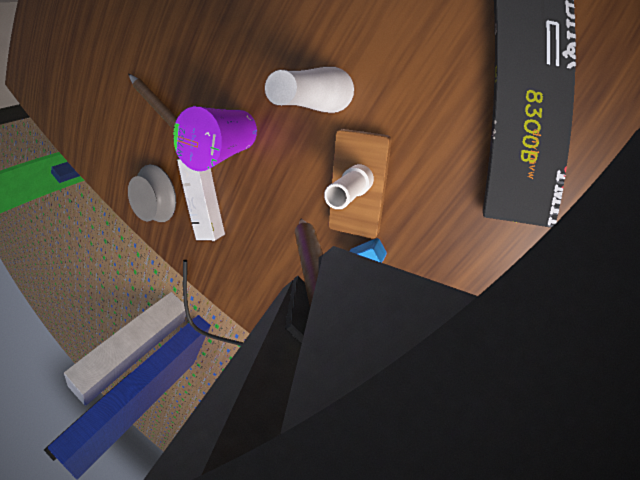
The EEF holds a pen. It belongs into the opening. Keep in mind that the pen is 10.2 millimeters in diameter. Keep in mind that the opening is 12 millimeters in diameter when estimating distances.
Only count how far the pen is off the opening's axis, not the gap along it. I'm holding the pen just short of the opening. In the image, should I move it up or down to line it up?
up

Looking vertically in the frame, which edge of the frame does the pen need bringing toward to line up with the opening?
The top edge

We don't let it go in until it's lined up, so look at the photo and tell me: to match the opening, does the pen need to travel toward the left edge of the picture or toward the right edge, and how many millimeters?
Toward the right edge, 15 mm

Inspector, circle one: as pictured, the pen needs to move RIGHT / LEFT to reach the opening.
Right

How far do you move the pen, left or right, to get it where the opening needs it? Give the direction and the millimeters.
15 mm right

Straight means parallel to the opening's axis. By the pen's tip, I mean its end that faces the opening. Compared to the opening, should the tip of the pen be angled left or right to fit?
Right.

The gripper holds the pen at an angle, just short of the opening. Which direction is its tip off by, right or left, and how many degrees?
Left, 31 degrees

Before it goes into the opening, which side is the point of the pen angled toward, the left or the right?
It's angled toward the left.
